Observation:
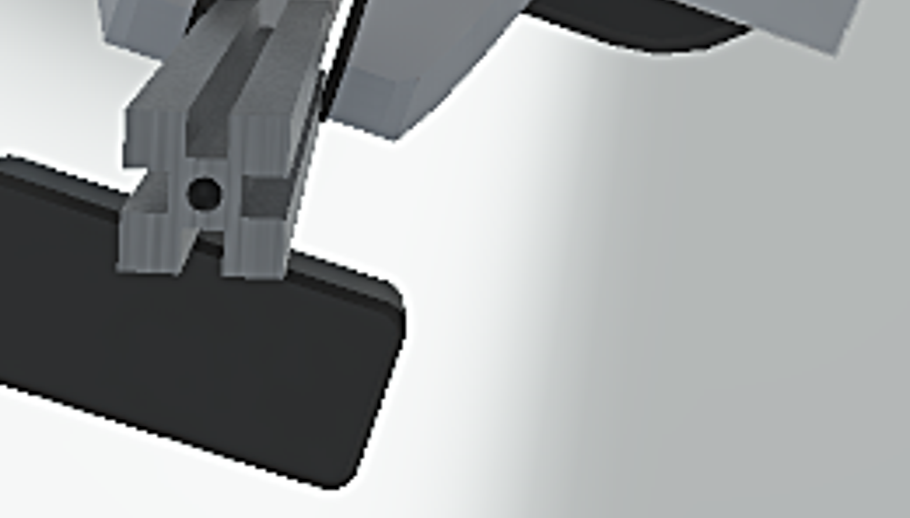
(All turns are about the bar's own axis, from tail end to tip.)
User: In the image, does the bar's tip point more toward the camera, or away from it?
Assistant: Toward
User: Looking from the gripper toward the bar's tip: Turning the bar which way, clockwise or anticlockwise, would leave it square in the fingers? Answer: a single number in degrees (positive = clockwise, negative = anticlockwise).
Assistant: -16.1
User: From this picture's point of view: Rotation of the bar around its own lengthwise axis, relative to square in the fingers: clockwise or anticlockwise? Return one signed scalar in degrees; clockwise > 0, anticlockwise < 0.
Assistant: -16.1
